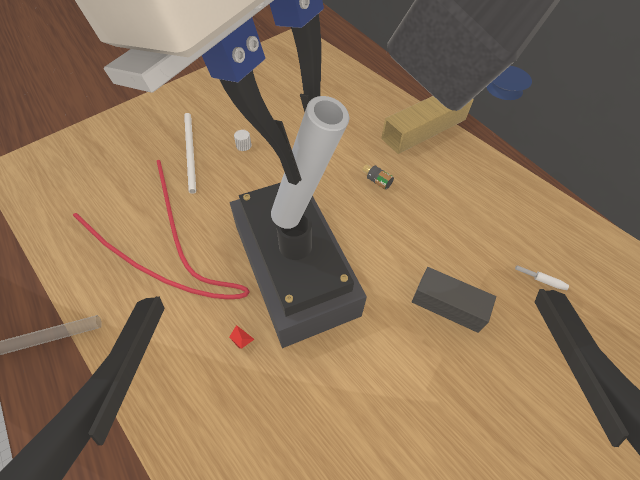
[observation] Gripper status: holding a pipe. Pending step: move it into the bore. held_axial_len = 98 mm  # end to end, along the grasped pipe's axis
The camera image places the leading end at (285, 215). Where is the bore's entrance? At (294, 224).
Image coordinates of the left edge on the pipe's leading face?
(270, 214)
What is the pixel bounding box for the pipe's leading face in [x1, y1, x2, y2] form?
[270, 201, 300, 228]
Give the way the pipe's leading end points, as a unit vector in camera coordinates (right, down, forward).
[-0.27, 0.41, 0.87]
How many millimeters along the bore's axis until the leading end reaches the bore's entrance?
14.9 mm
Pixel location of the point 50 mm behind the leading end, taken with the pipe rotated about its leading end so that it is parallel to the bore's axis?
(281, 160)
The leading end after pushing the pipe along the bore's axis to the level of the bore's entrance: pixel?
(287, 228)
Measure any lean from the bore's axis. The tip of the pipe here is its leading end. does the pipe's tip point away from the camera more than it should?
yes
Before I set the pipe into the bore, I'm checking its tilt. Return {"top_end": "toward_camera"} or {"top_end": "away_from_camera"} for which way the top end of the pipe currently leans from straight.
{"top_end": "toward_camera"}
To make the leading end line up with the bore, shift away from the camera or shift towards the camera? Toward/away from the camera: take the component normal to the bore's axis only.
away
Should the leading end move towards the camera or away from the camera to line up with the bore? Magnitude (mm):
away, 2.7 mm
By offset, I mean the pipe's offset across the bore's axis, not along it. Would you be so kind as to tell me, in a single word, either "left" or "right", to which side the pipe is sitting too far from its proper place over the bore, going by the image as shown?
left
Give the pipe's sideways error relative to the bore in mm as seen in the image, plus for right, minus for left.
-5.2 mm
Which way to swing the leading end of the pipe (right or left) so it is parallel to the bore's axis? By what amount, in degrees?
right, 13.8°
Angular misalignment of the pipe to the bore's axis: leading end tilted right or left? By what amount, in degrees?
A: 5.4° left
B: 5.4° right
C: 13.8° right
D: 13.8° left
D
